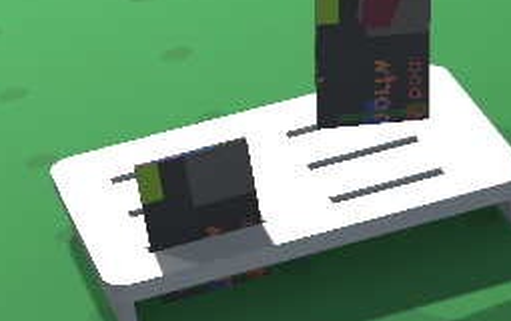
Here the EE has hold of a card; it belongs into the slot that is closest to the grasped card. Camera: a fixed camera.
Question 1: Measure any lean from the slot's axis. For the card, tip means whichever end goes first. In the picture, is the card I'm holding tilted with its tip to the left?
Yes

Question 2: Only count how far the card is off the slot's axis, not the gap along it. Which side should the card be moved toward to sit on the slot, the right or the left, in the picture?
right

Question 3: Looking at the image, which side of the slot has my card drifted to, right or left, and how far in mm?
Left, 1.1 mm

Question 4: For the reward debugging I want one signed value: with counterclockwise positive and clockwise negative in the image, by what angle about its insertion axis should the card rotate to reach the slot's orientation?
3°

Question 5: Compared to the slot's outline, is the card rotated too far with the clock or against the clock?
with
